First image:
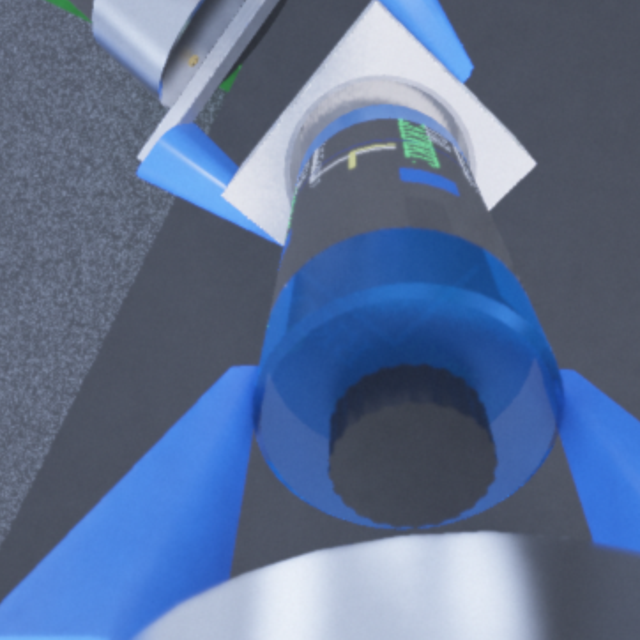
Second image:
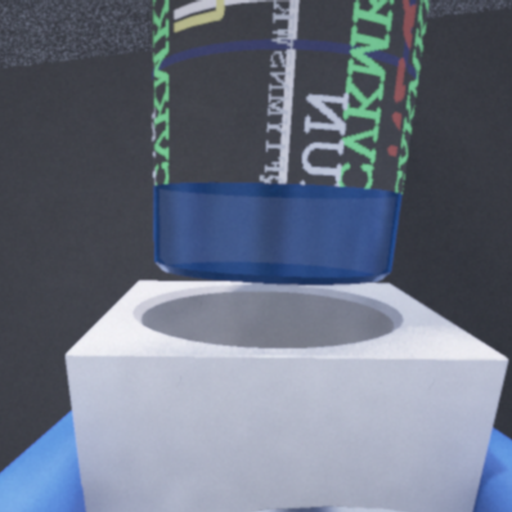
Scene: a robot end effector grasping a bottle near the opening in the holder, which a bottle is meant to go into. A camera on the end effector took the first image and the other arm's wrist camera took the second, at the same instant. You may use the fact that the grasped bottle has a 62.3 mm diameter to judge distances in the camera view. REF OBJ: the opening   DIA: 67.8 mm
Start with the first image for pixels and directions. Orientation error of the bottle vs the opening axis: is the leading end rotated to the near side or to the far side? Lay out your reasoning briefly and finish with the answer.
Leading end at (383,191)
50 mm back along its center line: (389,249)
If it were straight, that would be at (384,240)
The difference has a component of 10.0 px to the far side
At about 3.16 px/mm, that's 10.0 / 3.16 = 3.2 mm
Its rear end leans asin(3.2 / 50) = 4° that way, so its leading end points to the near side
So: Near side
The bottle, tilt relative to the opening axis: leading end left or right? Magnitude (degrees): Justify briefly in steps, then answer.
Leading end at (383,191)
50 mm back along its center line: (389,249)
If it were straight, that would be at (384,240)
The difference has a component of 4.1 px right
At about 3.34 px/mm, that's 4.1 / 3.34 = 1.2 mm
Its rear end leans asin(1.2 / 50) = 1° that way, so its leading end points left
So: Left, 1 degree
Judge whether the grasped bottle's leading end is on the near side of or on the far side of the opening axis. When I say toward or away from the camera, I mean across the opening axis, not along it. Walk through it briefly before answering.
The first image: leading end at (383,191), opening at (379,177)
The second image: leading end at (270,271), opening at (265,308)
Let g be the gap along the axis, d the offset away from the first image's camera, and s the offset to the right in the first image
s ≈ 1.1 mm
In the first image it looks 5.0 mm out along the axis: 0.26 g + 0.96 d - 0.01 s = 5.0
In the second image it looks 10.0 mm out along the axis: 0.97 g + 0.17 d + 0.15 s = 10.0
Solving: g = 9.7 mm, d = 2.6 mm
So: Far side
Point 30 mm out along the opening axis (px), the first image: (380,201)
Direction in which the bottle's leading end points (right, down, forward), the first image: [0.00, -0.55, 0.84]
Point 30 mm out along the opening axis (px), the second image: (269,190)
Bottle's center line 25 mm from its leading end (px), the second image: (276,171)
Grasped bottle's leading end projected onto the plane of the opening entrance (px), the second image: (269,306)
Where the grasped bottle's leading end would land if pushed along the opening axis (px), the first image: (382,184)
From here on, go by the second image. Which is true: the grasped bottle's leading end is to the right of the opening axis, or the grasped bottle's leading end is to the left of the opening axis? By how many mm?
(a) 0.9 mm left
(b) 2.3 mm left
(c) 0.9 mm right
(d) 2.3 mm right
c
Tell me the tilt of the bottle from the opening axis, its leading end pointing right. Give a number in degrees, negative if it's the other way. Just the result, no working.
-1
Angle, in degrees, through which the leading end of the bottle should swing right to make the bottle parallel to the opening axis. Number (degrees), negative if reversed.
1
